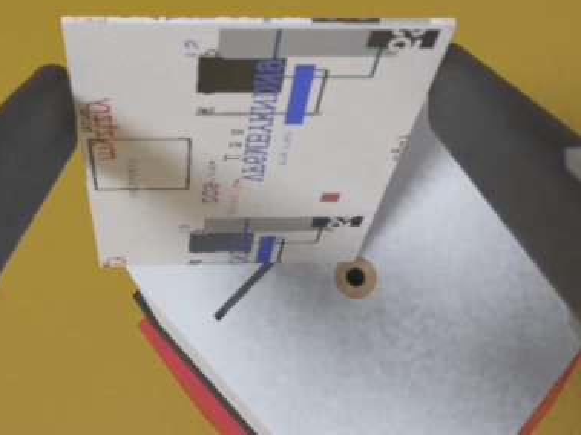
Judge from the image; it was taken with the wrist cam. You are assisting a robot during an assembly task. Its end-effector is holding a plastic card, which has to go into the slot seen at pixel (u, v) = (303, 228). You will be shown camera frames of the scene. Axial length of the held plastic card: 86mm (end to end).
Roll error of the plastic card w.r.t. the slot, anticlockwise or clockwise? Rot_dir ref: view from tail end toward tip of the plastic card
Clockwise
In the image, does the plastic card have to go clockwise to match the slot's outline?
No.
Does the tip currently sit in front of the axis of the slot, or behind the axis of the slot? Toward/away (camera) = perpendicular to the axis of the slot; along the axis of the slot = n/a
In front
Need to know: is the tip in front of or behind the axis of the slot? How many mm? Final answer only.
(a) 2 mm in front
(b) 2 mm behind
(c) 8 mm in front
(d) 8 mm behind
c
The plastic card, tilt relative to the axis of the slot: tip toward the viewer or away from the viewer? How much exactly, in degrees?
Toward, 2.9 degrees
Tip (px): (228, 262)
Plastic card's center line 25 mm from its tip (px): (235, 211)
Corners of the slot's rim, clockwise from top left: (378, 145), (384, 150), (220, 320), (214, 313)
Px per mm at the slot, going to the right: 4.4
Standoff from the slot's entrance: 8 mm
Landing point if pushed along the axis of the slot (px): (231, 274)
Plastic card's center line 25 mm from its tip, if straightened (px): (216, 220)
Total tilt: 9.1 degrees
